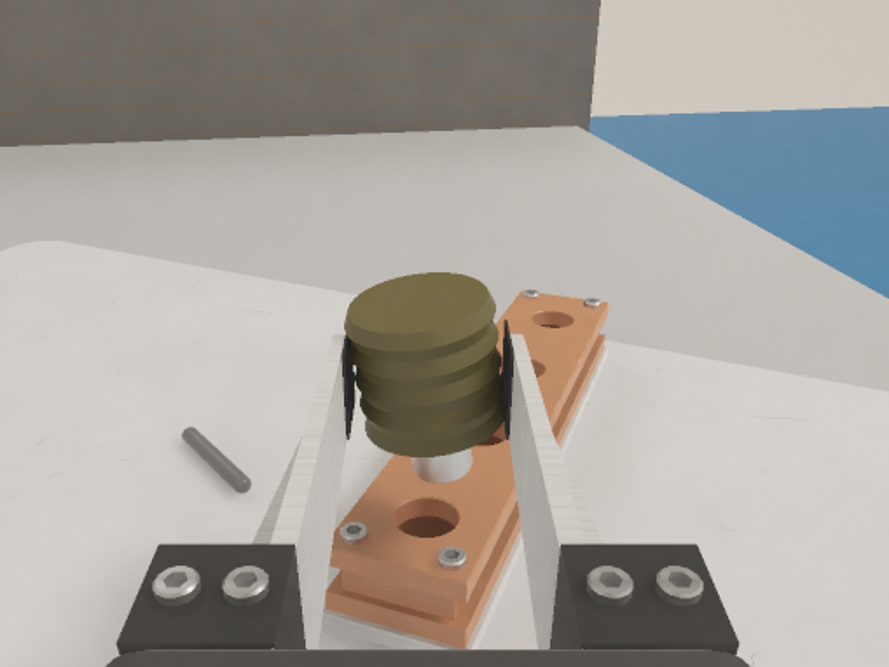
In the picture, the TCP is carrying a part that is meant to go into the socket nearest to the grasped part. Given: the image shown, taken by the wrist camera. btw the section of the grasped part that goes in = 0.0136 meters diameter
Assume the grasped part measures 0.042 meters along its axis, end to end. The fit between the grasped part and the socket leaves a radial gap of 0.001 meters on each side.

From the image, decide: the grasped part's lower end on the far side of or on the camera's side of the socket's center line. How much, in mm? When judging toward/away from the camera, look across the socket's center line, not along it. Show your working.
Leading end at (443, 466), socket at (426, 516)
Gap along the axis ≈ 16.4 mm
Pushed straight in, it lands at (442, 523)
Its miss has a component of 7.1 px towards the camera
Scale that way ≈ 2.59 px/mm
Offset = 7.1 / 2.59 = 2.7 mm
Answer: Camera's side, 2.7 mm

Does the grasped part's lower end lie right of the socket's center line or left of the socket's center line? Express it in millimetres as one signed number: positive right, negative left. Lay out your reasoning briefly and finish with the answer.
Leading end at (443, 466), socket at (426, 516)
Gap along the axis ≈ 16.4 mm
Pushed straight in, it lands at (442, 523)
Its miss has a component of 16.1 px right
Scale that way ≈ 4.18 px/mm
Offset = 16.1 / 4.18 = 3.9 mm
Answer: 3.9

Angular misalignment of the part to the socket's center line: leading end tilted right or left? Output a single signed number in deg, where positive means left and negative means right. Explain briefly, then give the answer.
Leading end at (443, 466)
30 mm back along its center line: (425, 350)
If it were straight, that would be at (444, 347)
The difference has a component of 19.1 px left
At about 4.75 px/mm, that's 19.1 / 4.75 = 4.0 mm
Its back end leans asin(4.0 / 30) = 8° that way, so its leading end points right
Answer: -8
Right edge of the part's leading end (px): (471, 463)
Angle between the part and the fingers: 90°
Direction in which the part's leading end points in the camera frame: [0.13, 0.86, 0.49]
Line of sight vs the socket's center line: 53°
